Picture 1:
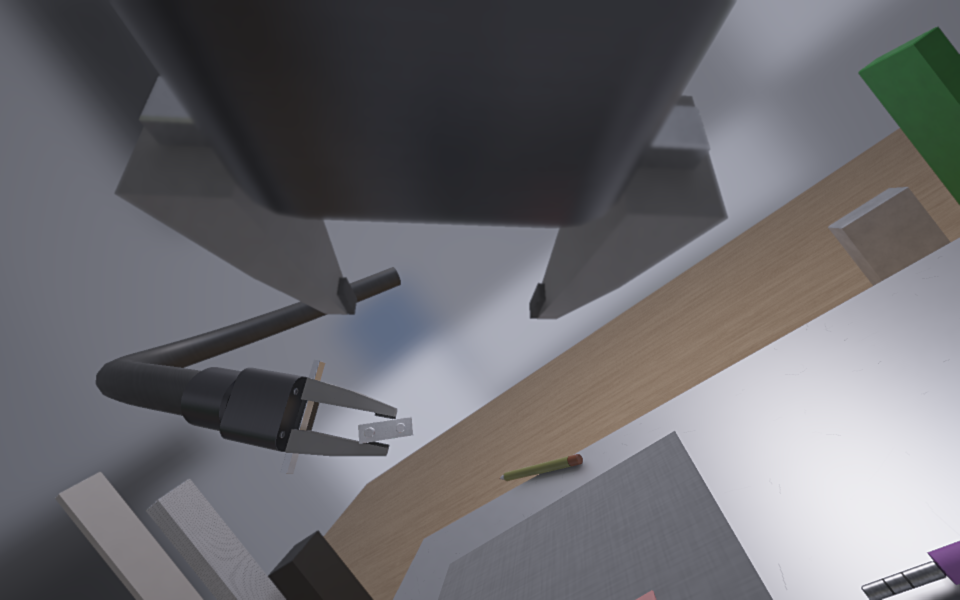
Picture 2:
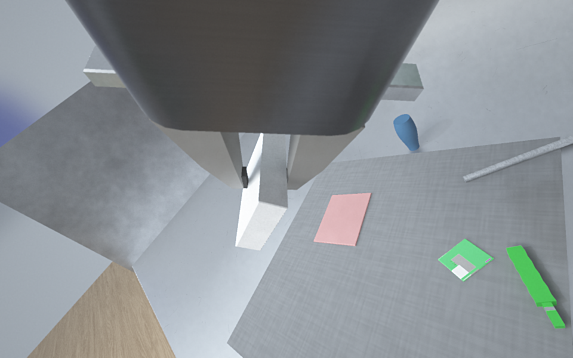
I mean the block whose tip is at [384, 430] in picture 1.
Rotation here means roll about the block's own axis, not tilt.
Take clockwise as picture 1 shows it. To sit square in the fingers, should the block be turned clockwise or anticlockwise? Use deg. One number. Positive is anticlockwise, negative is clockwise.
-18
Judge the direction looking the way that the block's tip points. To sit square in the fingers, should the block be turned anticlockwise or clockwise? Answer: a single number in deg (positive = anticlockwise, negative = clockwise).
+18
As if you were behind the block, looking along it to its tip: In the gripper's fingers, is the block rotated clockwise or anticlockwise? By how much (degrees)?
clockwise, 18°
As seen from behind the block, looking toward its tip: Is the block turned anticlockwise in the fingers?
no
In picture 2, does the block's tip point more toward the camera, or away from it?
away
